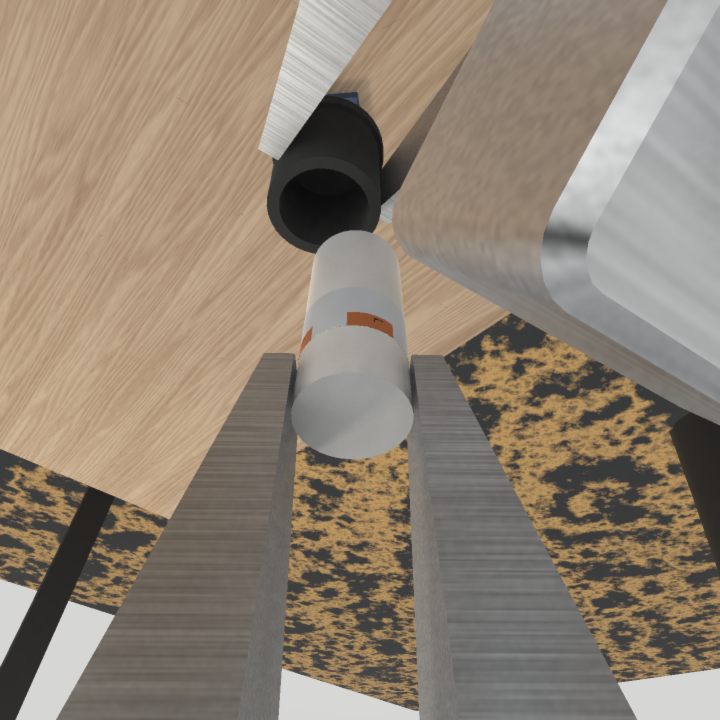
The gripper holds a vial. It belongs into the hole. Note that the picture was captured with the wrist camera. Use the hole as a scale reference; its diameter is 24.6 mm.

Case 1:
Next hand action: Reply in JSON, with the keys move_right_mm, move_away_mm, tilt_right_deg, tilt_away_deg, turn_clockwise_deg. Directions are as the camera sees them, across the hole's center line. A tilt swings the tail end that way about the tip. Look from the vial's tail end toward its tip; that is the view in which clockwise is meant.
{"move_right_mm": -9.4, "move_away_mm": -10.4, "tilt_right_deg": 1, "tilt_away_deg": 10, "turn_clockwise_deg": 0}
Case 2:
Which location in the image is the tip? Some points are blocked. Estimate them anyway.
(356, 268)
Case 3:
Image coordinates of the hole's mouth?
(324, 209)
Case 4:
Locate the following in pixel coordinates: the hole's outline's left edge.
(279, 207)
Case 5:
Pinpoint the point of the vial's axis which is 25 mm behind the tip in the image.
(354, 320)
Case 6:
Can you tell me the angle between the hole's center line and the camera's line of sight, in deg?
34
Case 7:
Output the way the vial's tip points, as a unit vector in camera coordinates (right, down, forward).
[0.01, -0.63, 0.77]
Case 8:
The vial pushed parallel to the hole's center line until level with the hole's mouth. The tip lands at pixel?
(356, 242)
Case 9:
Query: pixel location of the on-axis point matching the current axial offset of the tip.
(322, 235)
